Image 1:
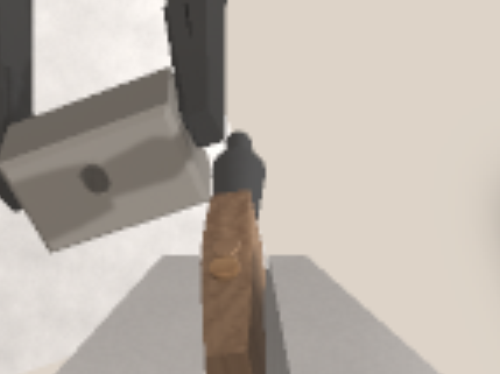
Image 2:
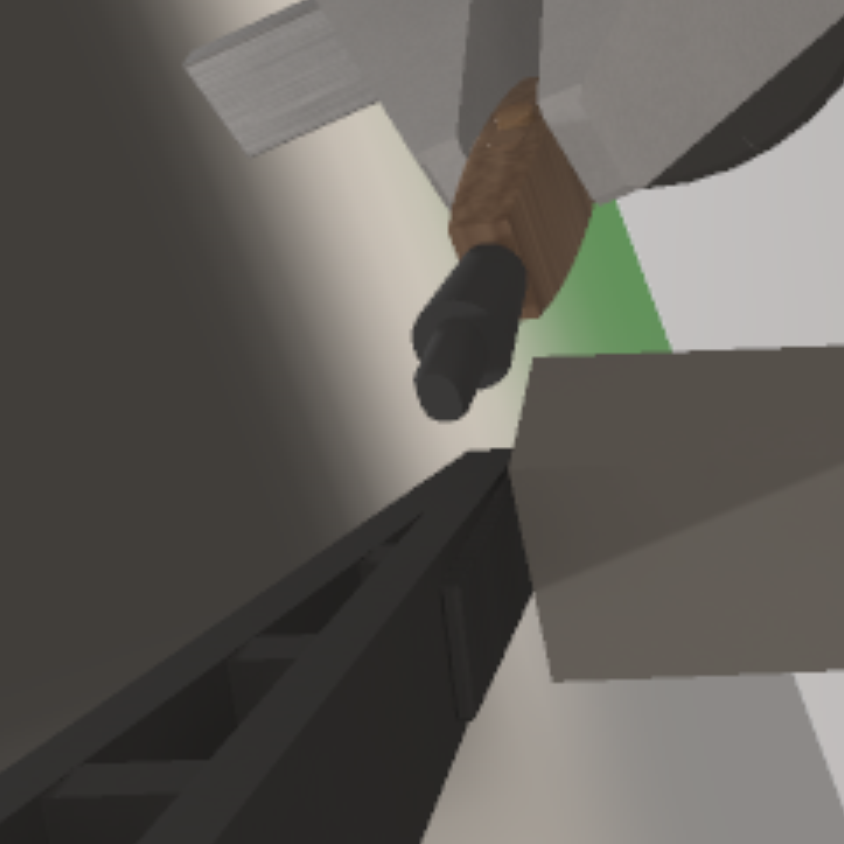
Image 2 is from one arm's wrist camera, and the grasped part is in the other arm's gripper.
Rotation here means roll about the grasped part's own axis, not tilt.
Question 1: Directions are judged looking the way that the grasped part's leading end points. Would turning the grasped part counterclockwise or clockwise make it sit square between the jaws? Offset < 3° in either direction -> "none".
Clockwise
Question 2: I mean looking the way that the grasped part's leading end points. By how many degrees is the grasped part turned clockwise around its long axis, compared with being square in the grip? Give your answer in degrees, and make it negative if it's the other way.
-13
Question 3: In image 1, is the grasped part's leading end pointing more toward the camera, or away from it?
Away
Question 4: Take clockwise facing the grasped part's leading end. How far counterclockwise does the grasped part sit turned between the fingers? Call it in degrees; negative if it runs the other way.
-13
